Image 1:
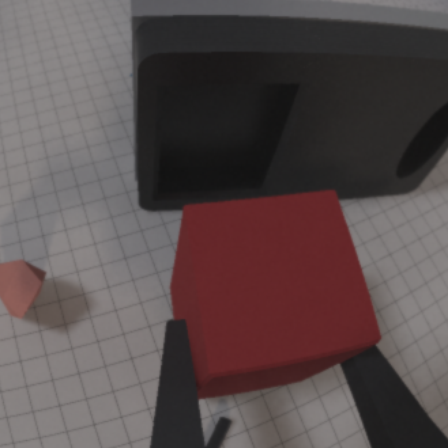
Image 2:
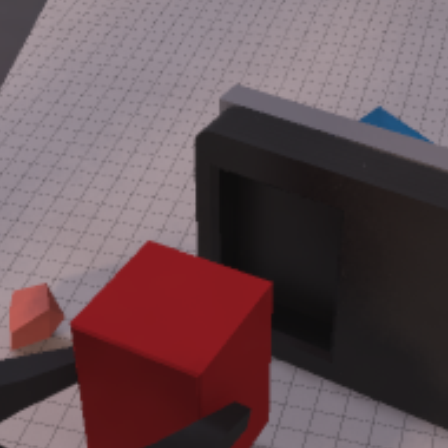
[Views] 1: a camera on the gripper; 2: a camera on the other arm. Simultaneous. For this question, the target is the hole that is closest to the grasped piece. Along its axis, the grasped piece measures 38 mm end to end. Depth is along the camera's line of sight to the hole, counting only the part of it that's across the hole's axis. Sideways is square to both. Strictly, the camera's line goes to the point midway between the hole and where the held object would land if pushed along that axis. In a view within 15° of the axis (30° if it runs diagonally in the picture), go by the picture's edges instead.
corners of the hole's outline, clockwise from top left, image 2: (215, 171), (337, 214), (327, 356), (217, 311)
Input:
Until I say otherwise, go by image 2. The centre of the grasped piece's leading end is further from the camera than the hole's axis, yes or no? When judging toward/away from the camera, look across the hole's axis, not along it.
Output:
no
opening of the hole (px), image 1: (222, 150)
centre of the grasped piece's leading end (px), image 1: (241, 245)
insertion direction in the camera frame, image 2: [0.53, -0.55, 0.64]
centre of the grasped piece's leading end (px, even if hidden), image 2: (212, 331)
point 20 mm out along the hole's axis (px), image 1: (232, 203)
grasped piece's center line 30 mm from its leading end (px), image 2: (155, 402)
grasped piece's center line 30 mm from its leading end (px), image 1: (262, 350)
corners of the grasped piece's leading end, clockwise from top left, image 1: (186, 204), (330, 189), (276, 271), (171, 284)
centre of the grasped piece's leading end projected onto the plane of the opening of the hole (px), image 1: (223, 147)
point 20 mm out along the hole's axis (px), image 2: (238, 305)
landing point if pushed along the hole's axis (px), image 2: (273, 263)
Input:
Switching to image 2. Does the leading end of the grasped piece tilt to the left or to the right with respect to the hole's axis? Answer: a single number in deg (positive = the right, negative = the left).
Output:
-2.6
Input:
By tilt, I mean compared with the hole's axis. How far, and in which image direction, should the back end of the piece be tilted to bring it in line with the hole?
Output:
2.6° to the left
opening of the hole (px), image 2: (272, 266)
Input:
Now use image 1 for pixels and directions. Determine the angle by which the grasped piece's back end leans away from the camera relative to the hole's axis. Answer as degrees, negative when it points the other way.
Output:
1.0
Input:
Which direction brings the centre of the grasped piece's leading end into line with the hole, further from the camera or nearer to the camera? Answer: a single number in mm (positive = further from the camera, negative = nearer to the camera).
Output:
1.2
